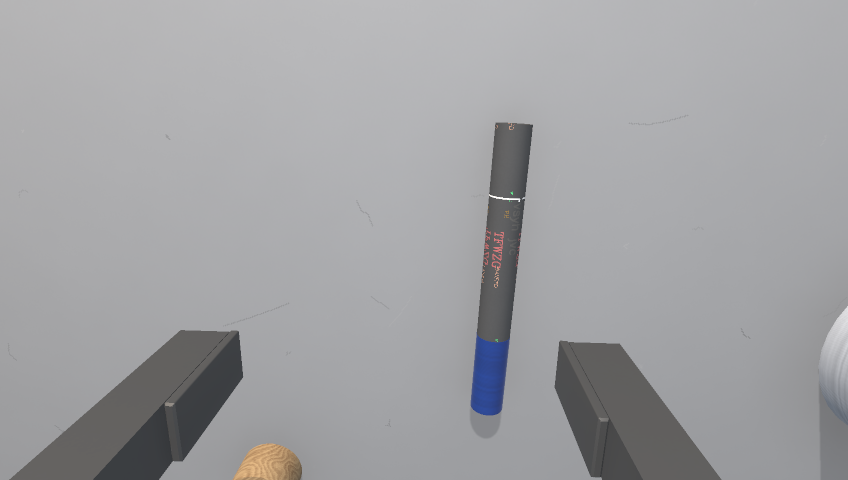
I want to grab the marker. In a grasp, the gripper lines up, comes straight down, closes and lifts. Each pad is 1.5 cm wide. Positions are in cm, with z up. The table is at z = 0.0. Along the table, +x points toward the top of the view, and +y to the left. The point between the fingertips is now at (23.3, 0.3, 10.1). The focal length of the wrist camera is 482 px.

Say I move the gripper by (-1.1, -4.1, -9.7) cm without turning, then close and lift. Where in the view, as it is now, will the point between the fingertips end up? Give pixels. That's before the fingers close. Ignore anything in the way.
(500, 278)

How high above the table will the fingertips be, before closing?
0.4 cm

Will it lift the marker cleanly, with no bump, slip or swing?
Yes.

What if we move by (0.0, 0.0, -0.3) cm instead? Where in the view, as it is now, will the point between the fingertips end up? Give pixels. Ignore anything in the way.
(398, 353)

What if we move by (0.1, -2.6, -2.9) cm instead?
(482, 312)

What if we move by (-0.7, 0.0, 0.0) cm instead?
(398, 381)

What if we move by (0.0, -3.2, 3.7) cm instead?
(539, 451)

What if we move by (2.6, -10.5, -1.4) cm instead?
(763, 260)

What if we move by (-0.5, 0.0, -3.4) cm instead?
(406, 321)
